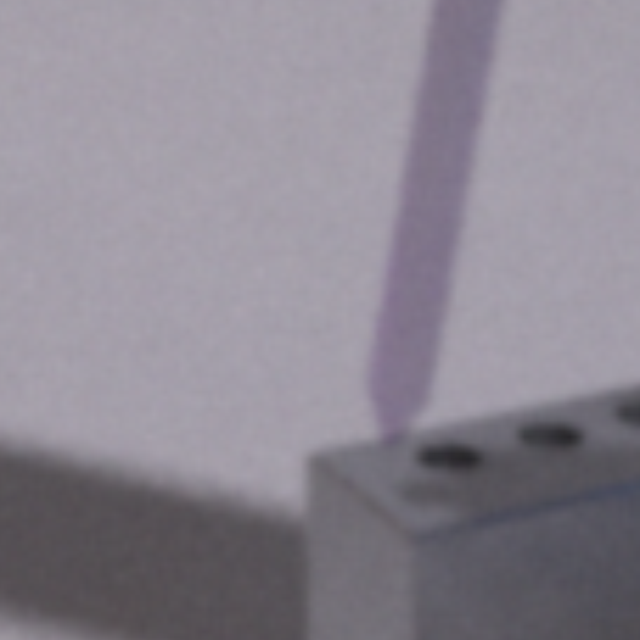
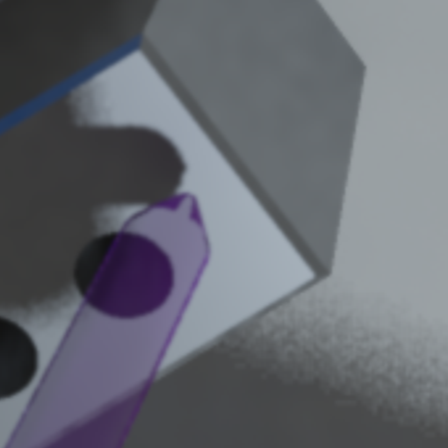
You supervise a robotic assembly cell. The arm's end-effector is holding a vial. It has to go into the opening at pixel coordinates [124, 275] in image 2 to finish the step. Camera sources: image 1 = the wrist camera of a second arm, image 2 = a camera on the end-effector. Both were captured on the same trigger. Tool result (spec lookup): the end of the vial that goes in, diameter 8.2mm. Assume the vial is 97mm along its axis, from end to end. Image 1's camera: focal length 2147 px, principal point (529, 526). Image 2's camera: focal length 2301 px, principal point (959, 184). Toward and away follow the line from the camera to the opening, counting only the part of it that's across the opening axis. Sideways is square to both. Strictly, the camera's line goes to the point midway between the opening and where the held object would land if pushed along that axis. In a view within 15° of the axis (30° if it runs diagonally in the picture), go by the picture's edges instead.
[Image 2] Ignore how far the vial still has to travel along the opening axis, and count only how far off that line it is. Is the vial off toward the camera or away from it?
toward

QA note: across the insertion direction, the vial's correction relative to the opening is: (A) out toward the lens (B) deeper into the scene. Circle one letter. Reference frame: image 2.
B

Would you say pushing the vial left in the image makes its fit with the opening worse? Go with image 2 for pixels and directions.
No

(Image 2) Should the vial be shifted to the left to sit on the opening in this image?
Yes

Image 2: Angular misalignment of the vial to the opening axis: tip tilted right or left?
right

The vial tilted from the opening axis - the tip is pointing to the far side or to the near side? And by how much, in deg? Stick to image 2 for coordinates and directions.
14 deg to the near side

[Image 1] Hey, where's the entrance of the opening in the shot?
(450, 457)

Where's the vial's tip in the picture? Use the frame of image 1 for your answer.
(389, 444)

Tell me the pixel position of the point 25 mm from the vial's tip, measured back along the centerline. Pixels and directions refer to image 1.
(423, 253)

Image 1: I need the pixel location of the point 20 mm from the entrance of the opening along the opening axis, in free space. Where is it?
(451, 317)

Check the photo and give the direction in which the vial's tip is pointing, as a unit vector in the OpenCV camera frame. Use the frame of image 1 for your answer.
[-0.19, 0.95, 0.24]

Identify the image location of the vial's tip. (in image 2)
(187, 201)

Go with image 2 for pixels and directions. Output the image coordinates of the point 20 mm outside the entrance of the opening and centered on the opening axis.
(91, 363)

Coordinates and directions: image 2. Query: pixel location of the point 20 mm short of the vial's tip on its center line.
(124, 326)

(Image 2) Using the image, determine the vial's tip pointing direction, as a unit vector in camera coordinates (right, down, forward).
[-0.01, -0.54, 0.84]

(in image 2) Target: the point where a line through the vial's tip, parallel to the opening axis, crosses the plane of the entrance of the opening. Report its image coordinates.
(194, 178)

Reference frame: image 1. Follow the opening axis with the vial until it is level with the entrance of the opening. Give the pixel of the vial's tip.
(389, 487)

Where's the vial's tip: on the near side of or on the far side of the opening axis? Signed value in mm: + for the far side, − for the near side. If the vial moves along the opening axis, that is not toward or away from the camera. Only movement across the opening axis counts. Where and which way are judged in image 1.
-10

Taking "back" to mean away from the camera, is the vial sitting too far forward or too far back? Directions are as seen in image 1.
too far forward
